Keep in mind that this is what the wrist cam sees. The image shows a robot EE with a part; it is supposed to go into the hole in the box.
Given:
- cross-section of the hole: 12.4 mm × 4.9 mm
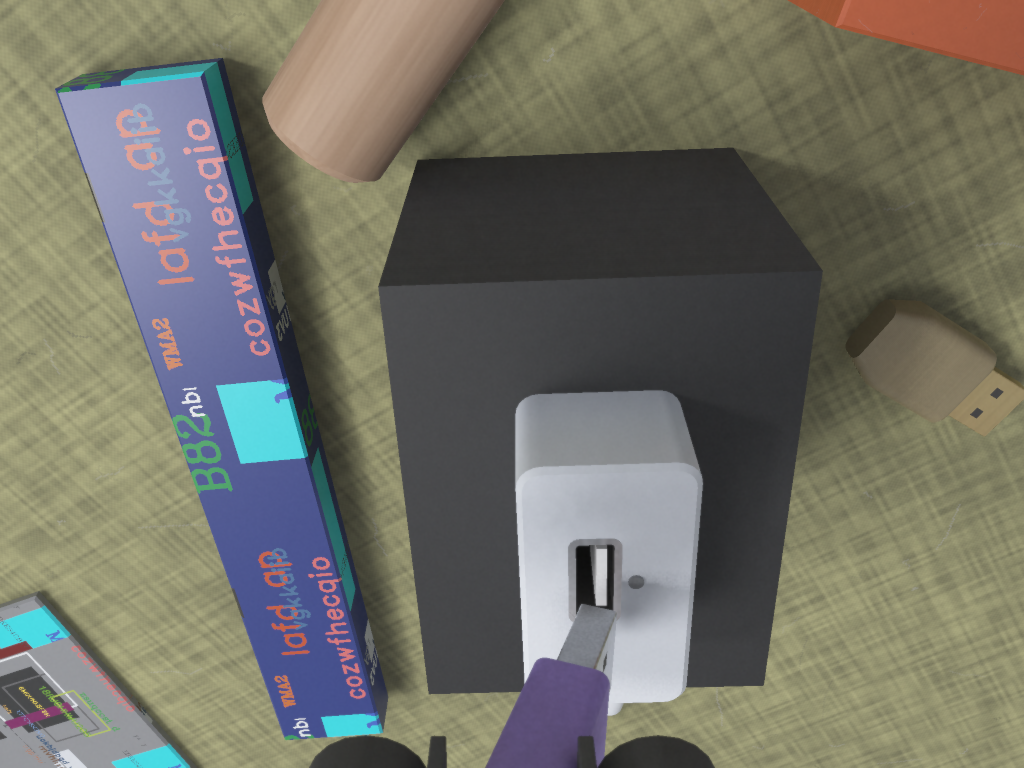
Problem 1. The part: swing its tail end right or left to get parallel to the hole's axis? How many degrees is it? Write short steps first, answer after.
Tip at [596, 646]
10 mm back along its center line: [575, 700]
If it were straight, that would be at [603, 712]
The difference has a component of 26.7 px left
At about 8.82 px/mm, that's 26.7 / 8.82 = 3.0 mm
Its tail end leans asin(3.0 / 10) = 17° that way, so its tip points right
Answer: right, 17°
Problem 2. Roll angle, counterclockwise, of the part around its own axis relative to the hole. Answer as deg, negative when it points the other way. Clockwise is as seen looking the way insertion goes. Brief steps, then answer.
Across its tip, its midline runs from [578, 642] to [614, 650]
Matched to the hole, that would run from [578, 642] to [614, 649]
So it's rolled about 2° clockwise
Answer: -2
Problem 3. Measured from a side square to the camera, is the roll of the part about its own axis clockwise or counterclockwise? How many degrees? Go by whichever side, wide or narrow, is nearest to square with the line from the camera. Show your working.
Across its tip, its midline runs from [578, 642] to [614, 650]
Square to the camera, that would run from [579, 638] to [613, 653]
So it's rolled about 14° counterclockwise
Answer: counterclockwise, 14°
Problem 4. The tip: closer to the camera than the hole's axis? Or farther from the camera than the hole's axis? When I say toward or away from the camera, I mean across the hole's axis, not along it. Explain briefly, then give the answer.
Tip at [596, 646], hole at [594, 582]
Gap along the axis ≈ 7.2 mm
Pushed straight in, it lands at [592, 604]
Its miss has a component of 22.0 px farther from the camera
Scale that way ≈ 5.8 px/mm
Offset = 22.0 / 5.8 = 3.8 mm
Answer: farther
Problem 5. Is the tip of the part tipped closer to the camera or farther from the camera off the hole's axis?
farther
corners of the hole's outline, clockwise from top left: [575, 545], [614, 544], [613, 617], [576, 618]
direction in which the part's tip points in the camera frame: [0.32, -0.37, 0.87]
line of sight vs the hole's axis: 43°
